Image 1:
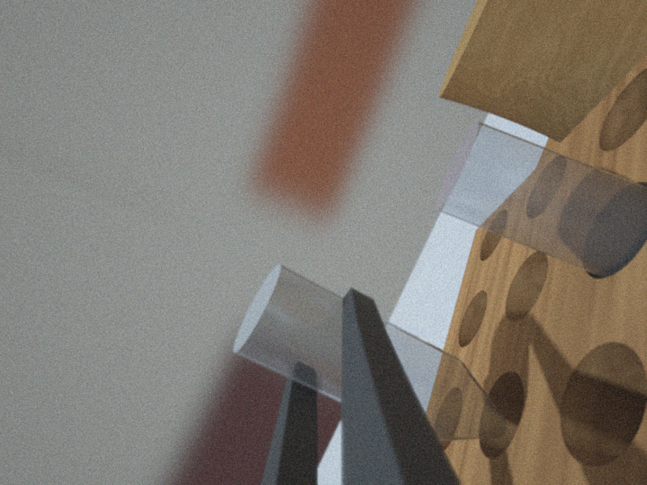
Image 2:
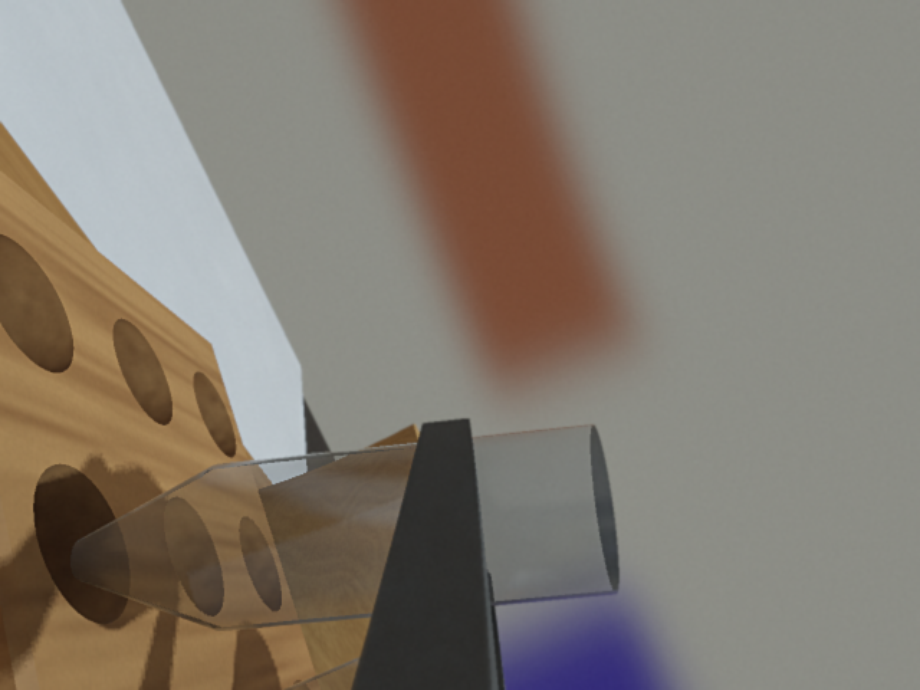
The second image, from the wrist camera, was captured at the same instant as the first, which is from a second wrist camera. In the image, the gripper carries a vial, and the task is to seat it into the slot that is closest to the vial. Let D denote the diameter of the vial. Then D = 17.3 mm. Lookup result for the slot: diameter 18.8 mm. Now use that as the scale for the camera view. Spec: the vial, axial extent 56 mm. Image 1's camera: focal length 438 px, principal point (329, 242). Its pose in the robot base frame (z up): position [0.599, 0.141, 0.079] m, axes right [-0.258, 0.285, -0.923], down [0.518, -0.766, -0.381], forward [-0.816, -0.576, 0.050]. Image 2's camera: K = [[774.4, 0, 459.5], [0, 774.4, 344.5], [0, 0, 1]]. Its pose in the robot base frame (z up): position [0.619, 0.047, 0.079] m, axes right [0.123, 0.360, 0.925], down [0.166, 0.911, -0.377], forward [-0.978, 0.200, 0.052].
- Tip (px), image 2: (81, 559)
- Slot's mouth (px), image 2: (85, 541)
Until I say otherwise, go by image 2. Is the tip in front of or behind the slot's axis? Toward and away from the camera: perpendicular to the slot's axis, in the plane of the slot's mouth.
In front
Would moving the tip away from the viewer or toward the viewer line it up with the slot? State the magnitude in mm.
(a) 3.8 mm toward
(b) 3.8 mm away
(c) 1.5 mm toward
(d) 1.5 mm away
b
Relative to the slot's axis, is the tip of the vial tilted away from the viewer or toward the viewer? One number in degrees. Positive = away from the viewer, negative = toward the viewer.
5
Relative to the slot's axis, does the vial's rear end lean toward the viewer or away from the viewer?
Toward
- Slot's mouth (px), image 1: (499, 413)
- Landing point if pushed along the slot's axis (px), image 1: (502, 428)
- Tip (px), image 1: (499, 427)
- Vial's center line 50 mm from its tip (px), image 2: (546, 513)
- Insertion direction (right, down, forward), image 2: [-0.92, 0.38, -0.05]
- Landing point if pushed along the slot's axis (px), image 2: (74, 562)
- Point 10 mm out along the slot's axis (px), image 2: (169, 507)
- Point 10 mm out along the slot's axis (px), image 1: (456, 394)
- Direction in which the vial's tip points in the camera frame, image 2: [-0.99, 0.11, 0.05]
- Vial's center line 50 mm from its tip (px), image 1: (286, 321)
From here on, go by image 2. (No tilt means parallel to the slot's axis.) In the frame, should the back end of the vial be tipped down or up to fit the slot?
up
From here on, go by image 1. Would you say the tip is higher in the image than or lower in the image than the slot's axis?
Lower
